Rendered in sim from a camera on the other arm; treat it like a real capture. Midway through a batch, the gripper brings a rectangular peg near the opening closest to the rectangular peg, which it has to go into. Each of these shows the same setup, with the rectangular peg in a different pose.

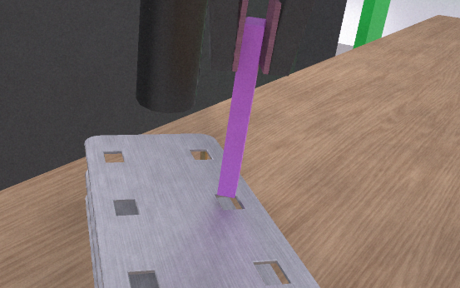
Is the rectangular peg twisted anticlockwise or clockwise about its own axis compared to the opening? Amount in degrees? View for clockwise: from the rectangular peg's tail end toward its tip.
25° clockwise
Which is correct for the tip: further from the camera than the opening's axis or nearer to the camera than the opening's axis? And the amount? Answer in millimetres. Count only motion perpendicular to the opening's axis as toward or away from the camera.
4.6 mm further
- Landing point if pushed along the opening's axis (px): (226, 196)
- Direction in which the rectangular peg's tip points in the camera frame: [-0.08, 0.85, 0.52]

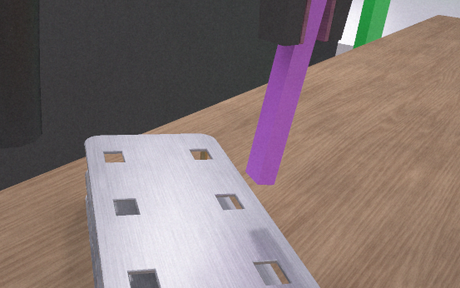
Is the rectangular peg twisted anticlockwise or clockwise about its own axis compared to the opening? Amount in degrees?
5° anticlockwise
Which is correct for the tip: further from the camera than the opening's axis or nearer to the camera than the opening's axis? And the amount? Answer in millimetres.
6.9 mm nearer
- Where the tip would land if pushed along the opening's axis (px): (253, 212)
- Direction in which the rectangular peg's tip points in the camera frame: [-0.17, 0.90, 0.41]

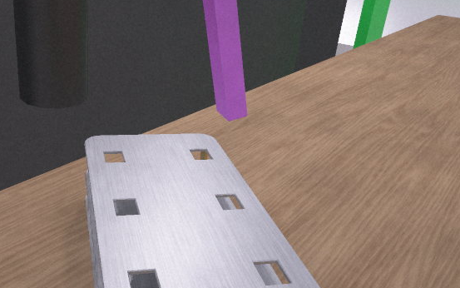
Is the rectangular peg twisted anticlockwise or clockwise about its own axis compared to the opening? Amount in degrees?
5° anticlockwise
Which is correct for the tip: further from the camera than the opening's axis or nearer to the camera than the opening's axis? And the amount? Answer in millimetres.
14.3 mm nearer
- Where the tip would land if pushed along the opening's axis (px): (219, 214)
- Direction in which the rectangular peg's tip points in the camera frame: [0.16, 0.85, 0.49]

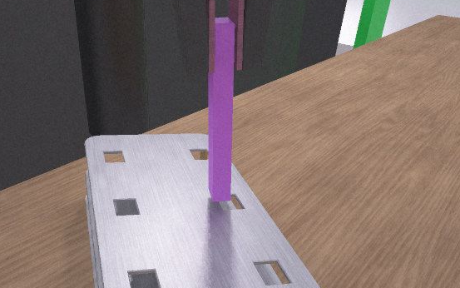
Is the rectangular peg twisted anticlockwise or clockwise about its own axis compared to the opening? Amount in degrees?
7° clockwise
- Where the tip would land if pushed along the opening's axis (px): (218, 200)
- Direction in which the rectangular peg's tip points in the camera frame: [0.04, 0.88, 0.46]

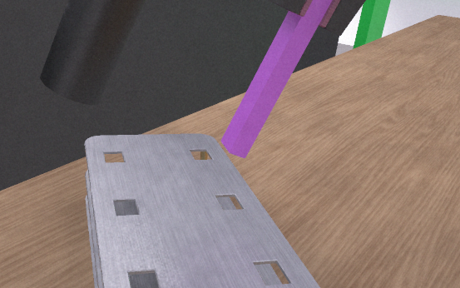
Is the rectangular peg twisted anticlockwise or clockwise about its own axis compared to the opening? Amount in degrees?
0°
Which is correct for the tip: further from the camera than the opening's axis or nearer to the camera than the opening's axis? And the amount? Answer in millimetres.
4.0 mm nearer
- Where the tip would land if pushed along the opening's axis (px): (225, 204)
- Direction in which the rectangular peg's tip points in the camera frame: [-0.42, 0.84, 0.34]

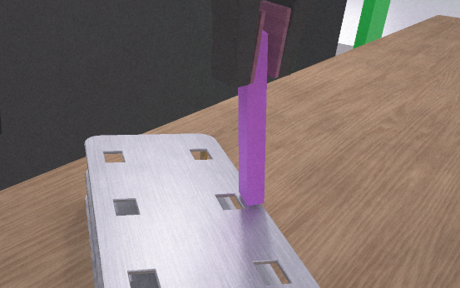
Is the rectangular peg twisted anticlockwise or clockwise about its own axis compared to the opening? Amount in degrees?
1° clockwise
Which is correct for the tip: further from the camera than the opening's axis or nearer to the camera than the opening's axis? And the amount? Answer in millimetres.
4.9 mm further
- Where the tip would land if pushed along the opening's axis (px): (251, 200)
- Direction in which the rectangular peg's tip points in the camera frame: [0.08, 0.86, 0.51]

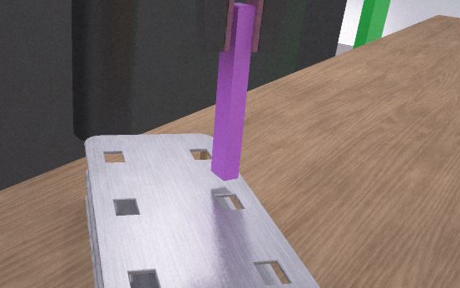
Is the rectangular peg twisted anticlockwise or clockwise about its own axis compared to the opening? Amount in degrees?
14° anticlockwise
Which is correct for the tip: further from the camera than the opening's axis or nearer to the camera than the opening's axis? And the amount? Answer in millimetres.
15.0 mm further
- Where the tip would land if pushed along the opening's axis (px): (222, 186)
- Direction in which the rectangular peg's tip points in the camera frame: [-0.03, 0.91, 0.42]

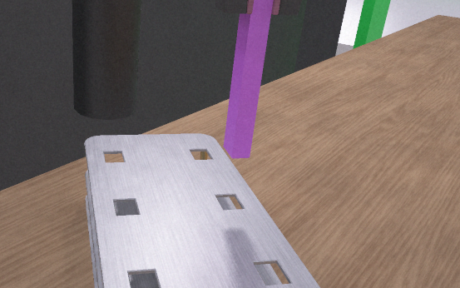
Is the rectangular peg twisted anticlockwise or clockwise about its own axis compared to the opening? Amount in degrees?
0°
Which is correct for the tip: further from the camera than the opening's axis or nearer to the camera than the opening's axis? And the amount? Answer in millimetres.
0.0 mm
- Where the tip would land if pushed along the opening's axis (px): (229, 201)
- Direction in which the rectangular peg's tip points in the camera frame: [-0.06, 0.89, 0.45]
